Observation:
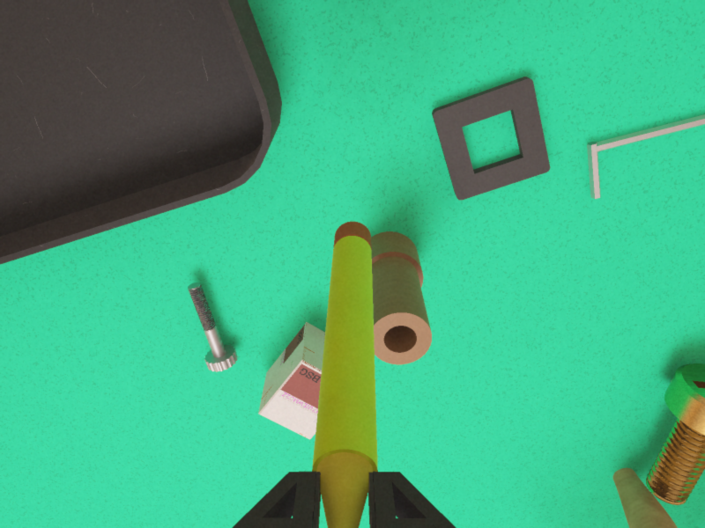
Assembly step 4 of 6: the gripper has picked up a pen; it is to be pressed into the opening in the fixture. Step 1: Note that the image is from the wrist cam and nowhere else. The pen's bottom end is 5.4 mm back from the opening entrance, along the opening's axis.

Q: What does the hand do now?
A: Move the pen 11.8 mm to the right and 42.6 mm away from the viewer. Then slide it straight in.
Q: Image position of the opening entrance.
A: (400,339)
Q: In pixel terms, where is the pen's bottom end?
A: (352,236)
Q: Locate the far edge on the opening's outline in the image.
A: (401,352)
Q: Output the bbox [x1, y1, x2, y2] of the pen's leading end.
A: [338, 222, 367, 249]
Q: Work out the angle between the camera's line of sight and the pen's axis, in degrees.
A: 27
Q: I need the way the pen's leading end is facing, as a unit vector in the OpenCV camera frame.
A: [0.02, -0.50, 0.87]
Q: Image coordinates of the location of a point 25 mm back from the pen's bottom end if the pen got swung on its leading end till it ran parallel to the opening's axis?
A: (353,277)
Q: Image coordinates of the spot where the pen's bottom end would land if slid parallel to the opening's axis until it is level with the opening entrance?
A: (352,228)
